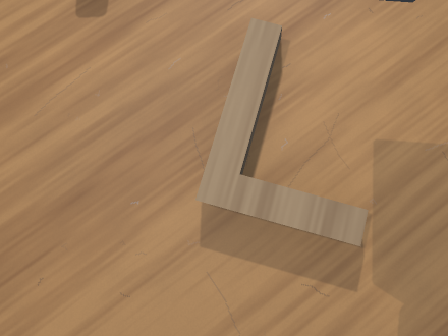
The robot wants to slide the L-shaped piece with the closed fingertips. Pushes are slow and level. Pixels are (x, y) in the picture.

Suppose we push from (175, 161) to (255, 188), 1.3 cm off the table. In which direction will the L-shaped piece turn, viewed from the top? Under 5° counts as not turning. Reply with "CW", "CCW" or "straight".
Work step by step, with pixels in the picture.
In the picture, it goes mostly right.
The center of mass is at (263, 148).
The push's line passes below the center of mass.
Pushing right, below the center of mass, turns it counterclockwise.
Answer: CCW
